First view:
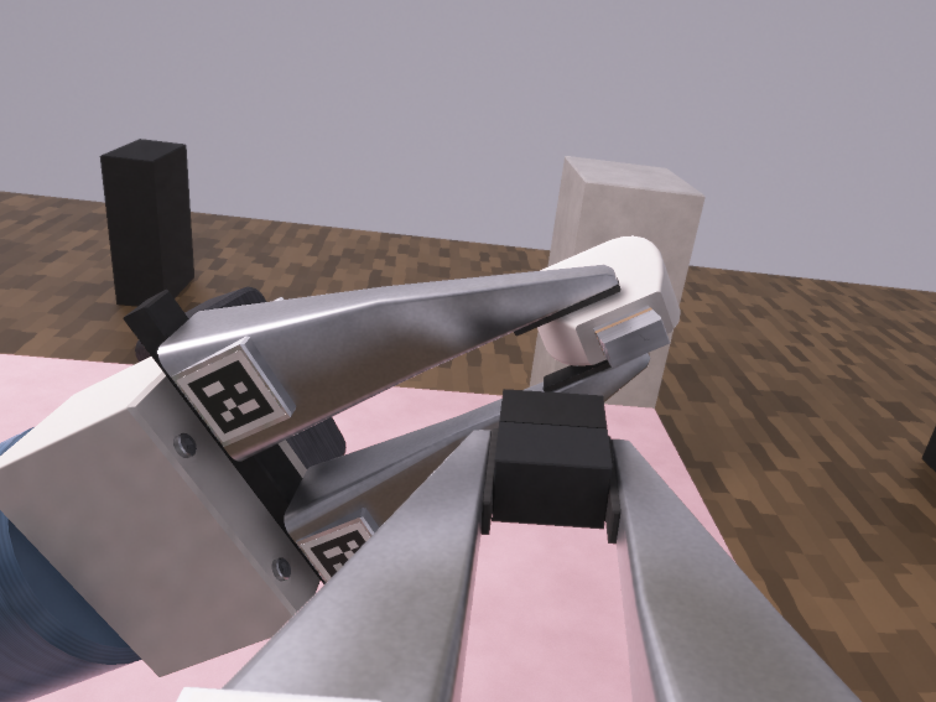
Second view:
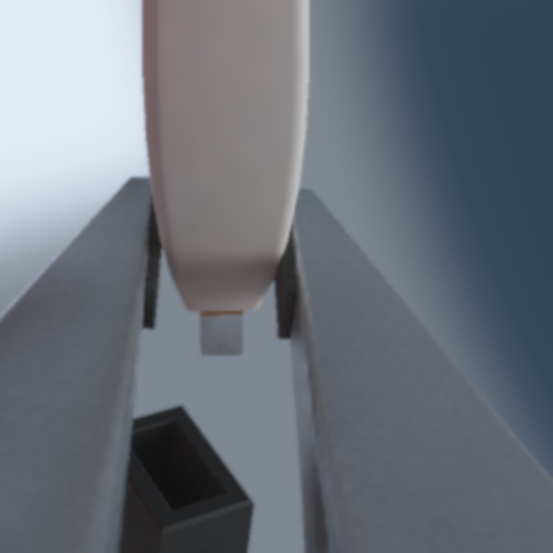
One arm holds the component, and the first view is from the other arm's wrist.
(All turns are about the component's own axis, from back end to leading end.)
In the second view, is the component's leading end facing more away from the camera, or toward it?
away
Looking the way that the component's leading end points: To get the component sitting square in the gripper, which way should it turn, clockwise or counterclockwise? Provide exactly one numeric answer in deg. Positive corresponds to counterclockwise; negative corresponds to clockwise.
-3
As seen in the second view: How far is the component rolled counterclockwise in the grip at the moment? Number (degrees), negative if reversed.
3
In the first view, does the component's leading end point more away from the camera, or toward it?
toward
